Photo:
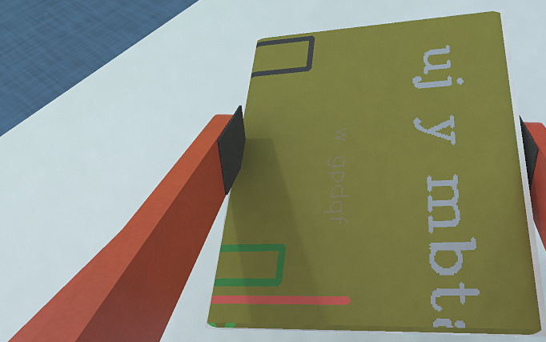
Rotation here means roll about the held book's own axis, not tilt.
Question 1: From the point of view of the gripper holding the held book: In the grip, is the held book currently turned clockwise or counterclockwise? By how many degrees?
Counterclockwise, 13 deg

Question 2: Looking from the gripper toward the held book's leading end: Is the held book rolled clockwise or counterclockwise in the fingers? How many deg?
Counterclockwise, 13 deg

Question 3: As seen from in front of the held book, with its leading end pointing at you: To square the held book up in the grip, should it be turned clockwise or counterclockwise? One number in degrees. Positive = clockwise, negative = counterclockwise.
-13

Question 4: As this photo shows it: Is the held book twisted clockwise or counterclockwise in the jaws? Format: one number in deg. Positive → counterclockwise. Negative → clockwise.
+13
